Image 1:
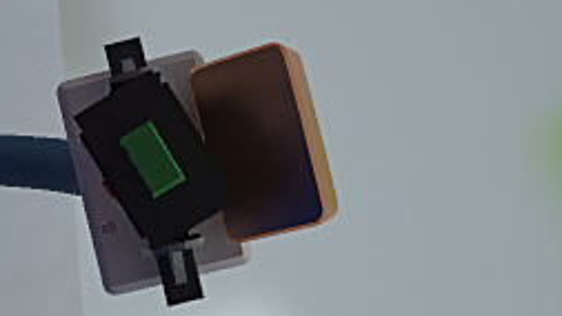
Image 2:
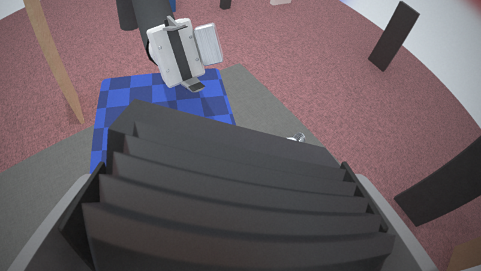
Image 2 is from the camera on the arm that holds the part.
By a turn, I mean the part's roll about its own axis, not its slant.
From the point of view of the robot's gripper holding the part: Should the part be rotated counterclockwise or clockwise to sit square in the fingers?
Counterclockwise
